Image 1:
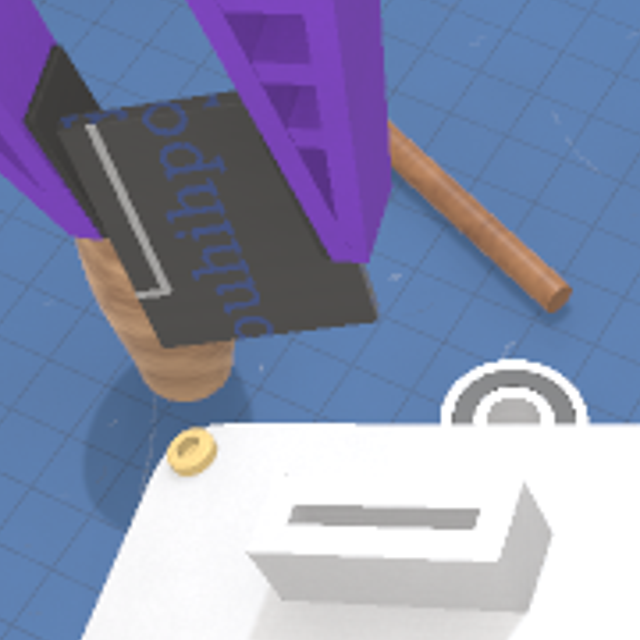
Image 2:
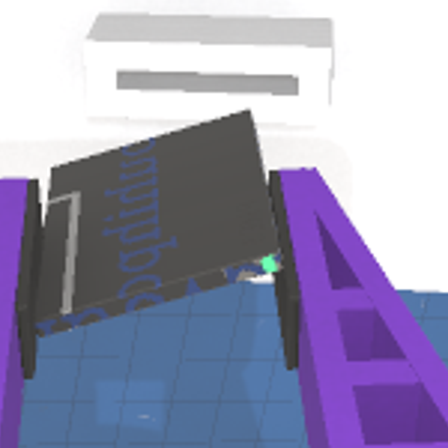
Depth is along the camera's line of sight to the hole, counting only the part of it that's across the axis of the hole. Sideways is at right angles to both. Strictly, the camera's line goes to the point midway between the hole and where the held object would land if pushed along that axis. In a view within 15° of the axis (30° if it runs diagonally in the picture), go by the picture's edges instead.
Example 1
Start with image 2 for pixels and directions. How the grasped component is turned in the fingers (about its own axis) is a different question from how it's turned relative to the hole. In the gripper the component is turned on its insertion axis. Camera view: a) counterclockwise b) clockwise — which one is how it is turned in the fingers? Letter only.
a

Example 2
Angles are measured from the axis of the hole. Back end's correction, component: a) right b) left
b

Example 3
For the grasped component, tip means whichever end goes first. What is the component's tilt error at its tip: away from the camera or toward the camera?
The tip is off by 4° away from the camera.

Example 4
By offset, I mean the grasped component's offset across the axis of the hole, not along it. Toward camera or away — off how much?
3 mm toward the camera.

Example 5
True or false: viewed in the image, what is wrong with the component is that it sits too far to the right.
False

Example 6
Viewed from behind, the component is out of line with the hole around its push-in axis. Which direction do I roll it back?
Clockwise

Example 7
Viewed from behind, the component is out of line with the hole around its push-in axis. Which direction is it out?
Counterclockwise
